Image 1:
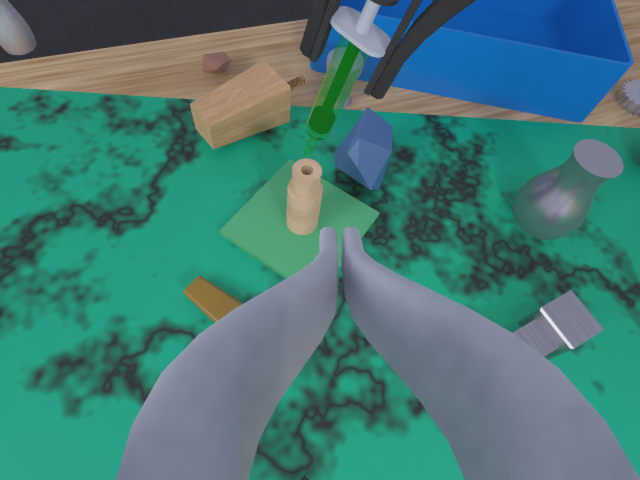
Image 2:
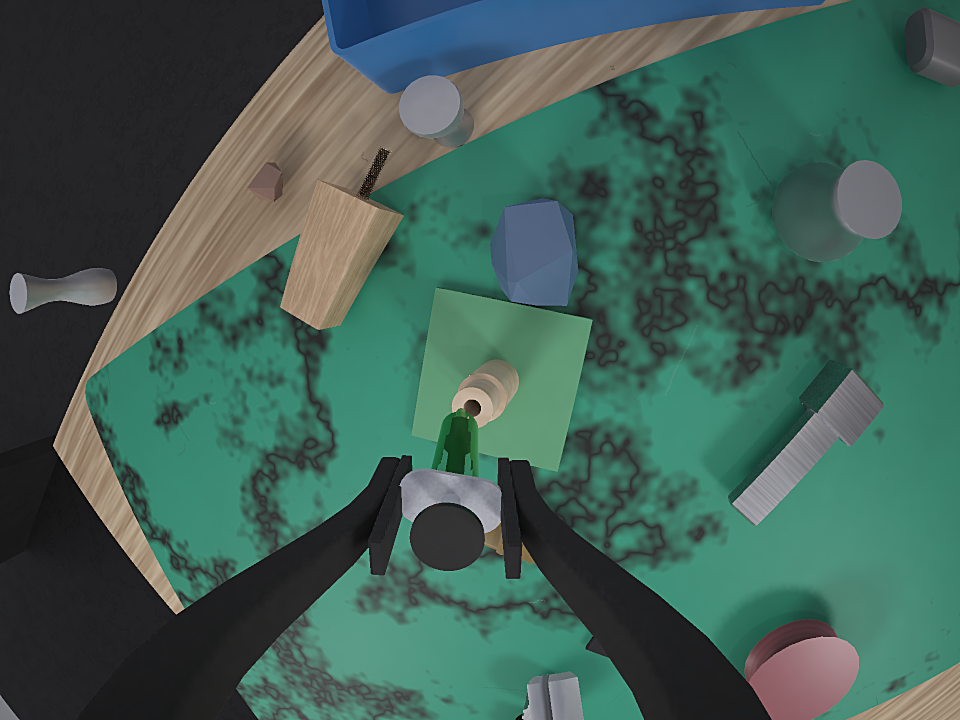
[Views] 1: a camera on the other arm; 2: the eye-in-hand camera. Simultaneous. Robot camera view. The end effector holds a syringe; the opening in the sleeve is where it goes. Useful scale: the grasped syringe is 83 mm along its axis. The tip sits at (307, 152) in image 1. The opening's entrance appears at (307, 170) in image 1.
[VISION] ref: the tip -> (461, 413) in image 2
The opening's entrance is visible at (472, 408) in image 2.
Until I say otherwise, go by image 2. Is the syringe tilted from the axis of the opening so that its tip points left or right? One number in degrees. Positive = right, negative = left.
-12.4
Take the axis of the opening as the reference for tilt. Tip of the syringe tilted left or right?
Left
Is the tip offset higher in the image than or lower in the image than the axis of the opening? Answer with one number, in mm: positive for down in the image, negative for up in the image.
-0.8
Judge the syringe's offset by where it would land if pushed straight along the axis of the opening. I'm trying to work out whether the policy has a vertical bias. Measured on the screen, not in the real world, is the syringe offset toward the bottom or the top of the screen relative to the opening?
Top
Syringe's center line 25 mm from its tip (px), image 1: (323, 117)
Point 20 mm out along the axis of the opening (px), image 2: (457, 424)
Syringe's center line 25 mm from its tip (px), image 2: (458, 437)
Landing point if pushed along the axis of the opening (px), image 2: (469, 405)
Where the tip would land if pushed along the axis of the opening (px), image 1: (305, 168)
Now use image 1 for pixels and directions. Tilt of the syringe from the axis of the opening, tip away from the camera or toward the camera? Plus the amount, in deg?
4.6° away
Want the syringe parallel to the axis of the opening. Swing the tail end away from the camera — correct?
Yes
